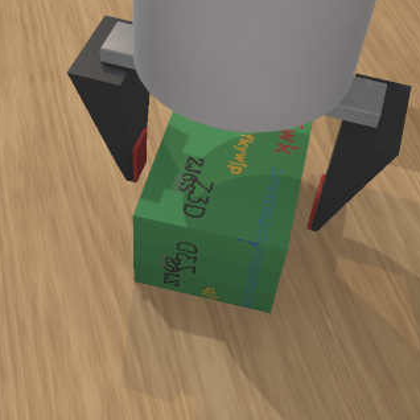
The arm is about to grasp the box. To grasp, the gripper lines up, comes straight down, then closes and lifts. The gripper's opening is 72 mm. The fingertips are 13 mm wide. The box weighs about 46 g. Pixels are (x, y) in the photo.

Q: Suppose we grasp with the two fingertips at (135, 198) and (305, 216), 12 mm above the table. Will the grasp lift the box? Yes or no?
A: Yes
